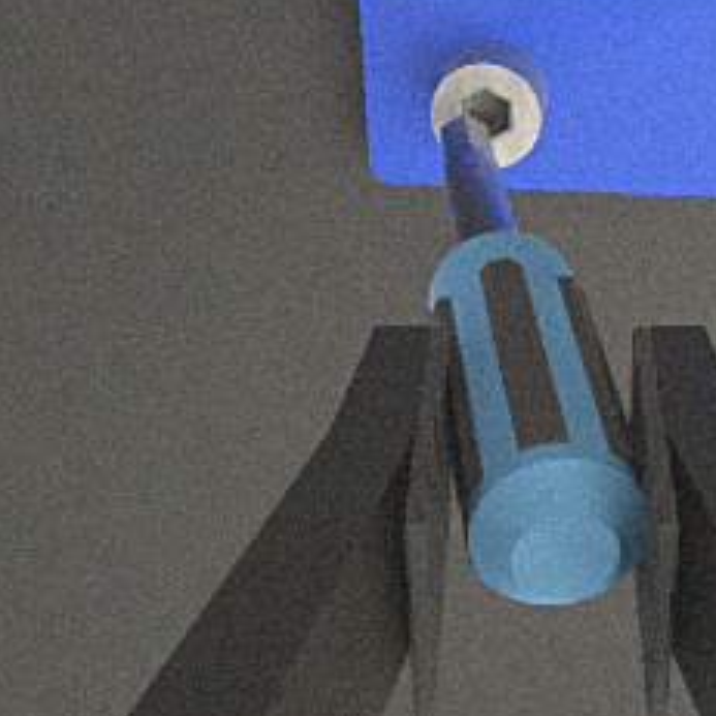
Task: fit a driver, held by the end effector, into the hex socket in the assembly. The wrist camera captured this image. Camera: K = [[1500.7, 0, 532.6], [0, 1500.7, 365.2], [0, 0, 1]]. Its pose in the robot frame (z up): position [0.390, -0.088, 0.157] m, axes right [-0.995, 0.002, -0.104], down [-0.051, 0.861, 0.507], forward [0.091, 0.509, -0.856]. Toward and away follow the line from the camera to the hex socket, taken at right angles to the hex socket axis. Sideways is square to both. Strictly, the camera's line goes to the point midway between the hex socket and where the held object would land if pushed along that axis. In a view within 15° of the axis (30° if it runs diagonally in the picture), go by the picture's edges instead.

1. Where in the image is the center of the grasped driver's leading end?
(463, 137)
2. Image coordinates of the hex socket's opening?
(485, 117)
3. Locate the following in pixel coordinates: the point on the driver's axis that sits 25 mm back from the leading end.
(486, 231)
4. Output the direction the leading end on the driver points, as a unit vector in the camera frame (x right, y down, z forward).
[-0.14, -0.52, 0.84]
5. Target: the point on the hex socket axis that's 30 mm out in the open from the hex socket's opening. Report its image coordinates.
(448, 221)
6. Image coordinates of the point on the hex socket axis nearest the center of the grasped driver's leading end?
(480, 132)
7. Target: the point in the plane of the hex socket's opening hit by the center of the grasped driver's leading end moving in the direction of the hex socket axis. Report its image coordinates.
(469, 122)
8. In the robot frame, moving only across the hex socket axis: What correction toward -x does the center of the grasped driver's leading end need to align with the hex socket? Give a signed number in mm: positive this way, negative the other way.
+2.1
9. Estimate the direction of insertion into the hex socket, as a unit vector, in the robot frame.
[0.00, 0.00, -1.00]
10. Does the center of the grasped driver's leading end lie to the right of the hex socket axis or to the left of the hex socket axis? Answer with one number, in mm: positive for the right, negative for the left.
-1.7
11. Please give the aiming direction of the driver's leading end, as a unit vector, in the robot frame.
[0.24, -0.02, -0.97]
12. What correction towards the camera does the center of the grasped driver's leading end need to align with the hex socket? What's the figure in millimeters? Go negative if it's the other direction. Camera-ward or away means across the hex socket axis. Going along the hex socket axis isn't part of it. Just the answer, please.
+1.4
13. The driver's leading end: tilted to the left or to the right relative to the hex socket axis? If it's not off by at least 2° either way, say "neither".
Left
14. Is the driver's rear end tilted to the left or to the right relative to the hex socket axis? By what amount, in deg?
13.4° right
